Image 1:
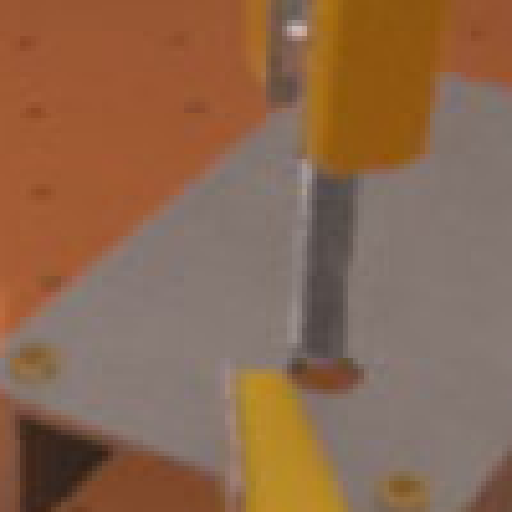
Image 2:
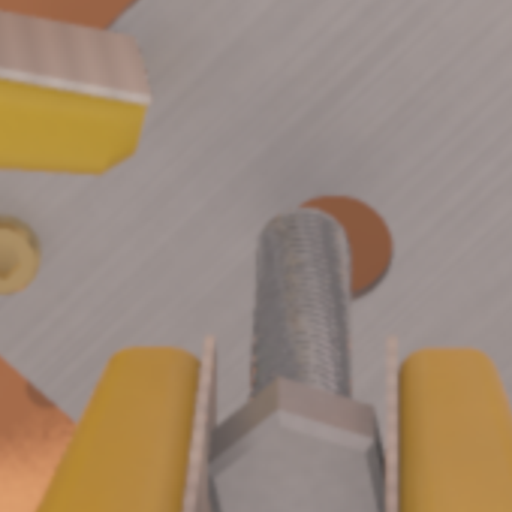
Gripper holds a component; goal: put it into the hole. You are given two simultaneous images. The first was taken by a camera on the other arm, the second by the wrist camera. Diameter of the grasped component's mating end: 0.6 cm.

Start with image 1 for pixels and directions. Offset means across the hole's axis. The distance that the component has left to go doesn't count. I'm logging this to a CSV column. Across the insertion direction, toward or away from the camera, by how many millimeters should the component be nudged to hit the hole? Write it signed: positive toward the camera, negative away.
-2
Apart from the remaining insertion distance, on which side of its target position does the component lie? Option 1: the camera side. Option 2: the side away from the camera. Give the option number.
1
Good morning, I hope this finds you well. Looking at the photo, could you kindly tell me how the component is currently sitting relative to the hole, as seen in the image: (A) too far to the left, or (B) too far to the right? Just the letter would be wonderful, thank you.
A
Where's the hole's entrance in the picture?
[324, 372]
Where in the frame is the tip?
[316, 348]
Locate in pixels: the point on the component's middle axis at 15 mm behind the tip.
[325, 214]
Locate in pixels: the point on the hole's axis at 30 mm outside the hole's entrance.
[346, 104]
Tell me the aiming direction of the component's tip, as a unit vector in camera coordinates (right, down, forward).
[0.00, 0.85, 0.53]
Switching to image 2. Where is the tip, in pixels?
[303, 249]
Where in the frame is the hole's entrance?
[334, 249]
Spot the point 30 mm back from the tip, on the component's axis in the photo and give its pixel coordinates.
[299, 460]
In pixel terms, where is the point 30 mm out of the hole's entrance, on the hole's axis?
[325, 456]
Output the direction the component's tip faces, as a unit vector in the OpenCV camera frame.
[0.00, -0.39, 0.92]
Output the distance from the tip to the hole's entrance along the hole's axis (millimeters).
4 mm
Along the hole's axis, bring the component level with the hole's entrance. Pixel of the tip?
[305, 222]
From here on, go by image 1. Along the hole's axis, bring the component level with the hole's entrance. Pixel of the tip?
[313, 385]
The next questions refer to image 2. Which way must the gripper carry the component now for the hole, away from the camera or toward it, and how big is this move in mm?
Away from the camera, 2 mm.
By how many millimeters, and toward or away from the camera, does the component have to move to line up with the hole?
2 mm away from the camera.
